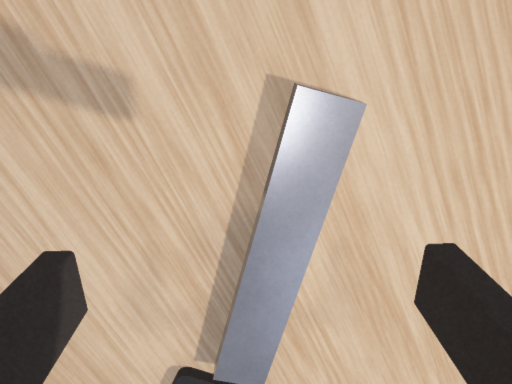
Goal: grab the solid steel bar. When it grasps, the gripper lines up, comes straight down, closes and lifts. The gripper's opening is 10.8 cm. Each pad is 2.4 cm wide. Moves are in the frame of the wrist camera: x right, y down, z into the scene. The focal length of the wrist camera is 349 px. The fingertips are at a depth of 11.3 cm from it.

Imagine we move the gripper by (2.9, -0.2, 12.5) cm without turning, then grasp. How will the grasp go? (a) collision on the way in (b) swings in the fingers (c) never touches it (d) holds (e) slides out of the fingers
b

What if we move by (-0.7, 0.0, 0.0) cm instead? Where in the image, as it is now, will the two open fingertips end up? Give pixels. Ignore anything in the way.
(63, 279) and (396, 272)

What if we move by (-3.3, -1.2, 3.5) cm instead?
(46, 229) and (301, 225)

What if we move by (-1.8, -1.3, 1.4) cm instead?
(53, 233) and (350, 228)

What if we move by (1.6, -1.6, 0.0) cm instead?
(133, 230) and (465, 224)

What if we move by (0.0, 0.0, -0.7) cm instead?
(72, 285) and (426, 277)

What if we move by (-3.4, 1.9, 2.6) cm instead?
(29, 312) and (301, 305)
